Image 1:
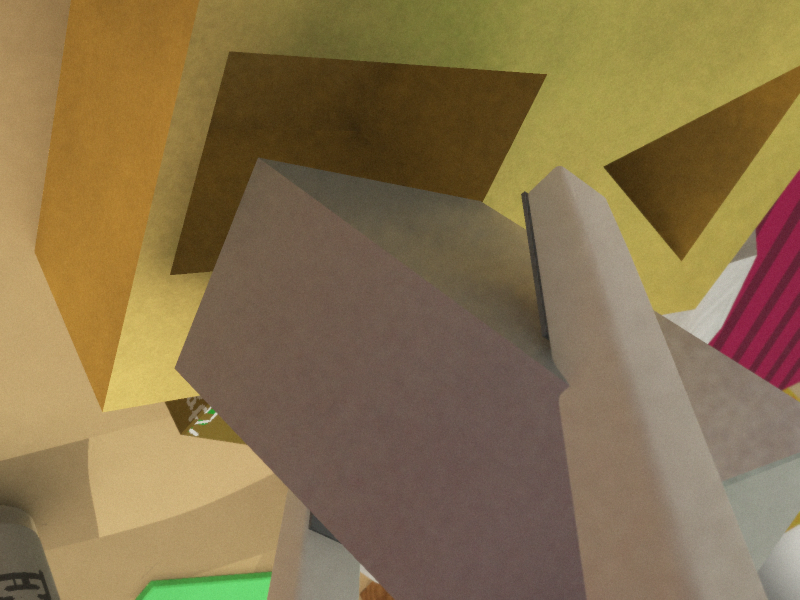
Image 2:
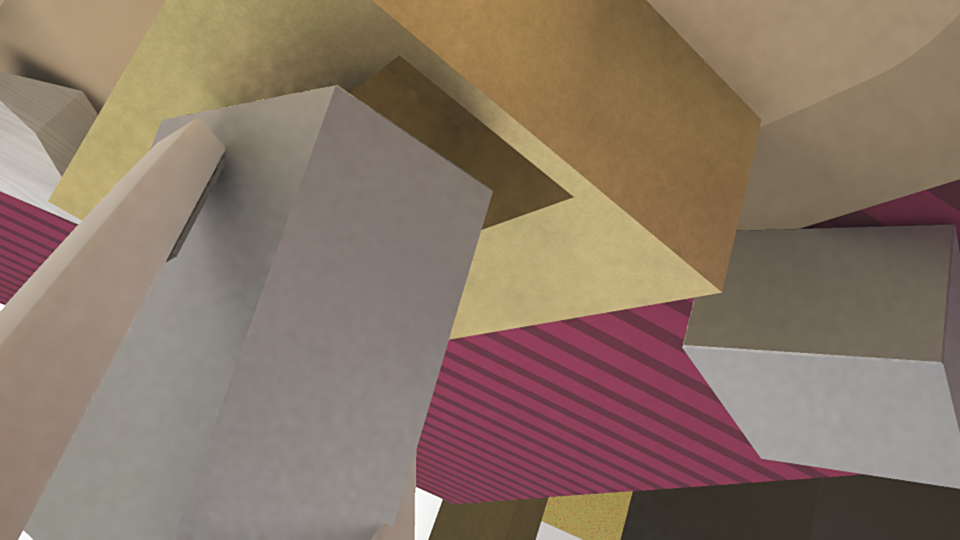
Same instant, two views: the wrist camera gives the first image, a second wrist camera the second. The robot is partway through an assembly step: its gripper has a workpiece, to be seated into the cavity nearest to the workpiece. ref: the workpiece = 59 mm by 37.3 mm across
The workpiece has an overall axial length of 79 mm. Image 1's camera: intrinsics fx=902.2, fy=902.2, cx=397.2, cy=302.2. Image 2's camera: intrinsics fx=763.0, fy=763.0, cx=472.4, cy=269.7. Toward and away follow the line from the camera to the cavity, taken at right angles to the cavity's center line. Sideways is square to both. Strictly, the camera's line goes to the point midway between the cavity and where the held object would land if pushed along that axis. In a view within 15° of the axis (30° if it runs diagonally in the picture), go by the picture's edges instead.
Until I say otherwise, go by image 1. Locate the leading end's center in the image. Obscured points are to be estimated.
(342, 274)

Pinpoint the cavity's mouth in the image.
(366, 170)

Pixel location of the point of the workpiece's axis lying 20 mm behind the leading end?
(417, 333)

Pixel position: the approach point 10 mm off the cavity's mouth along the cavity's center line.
(394, 206)

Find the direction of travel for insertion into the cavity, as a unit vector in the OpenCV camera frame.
[-0.49, -0.68, 0.55]

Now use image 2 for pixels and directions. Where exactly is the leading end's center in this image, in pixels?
(319, 151)

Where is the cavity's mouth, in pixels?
(400, 178)

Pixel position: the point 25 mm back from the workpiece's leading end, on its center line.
(275, 274)

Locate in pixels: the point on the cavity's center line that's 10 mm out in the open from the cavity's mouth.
(381, 218)

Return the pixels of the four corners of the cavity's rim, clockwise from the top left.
(258, 163), (399, 55), (574, 197), (401, 258)

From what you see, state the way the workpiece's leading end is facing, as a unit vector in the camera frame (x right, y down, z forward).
[0.28, -0.94, 0.22]

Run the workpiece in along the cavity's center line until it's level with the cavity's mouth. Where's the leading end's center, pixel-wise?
(334, 124)

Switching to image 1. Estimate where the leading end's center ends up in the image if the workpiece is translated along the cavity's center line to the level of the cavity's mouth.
(325, 250)

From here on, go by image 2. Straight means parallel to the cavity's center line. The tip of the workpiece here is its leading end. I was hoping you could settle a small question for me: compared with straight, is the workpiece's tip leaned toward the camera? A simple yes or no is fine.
Yes

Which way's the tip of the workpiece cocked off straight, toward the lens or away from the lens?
Toward

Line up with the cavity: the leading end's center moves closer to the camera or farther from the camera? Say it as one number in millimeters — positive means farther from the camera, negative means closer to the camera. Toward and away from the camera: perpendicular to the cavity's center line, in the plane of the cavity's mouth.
7.2

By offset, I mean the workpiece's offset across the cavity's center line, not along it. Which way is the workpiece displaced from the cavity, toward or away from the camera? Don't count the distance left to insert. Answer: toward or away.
toward

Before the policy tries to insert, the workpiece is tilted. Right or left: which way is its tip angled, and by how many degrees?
Left, 8 degrees

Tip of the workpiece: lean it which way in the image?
Right

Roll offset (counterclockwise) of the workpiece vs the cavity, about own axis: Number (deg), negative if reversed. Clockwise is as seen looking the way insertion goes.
-14

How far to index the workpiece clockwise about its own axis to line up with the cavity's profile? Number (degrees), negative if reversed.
-14

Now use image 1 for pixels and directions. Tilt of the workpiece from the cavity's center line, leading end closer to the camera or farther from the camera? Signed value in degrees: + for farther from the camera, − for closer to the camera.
1
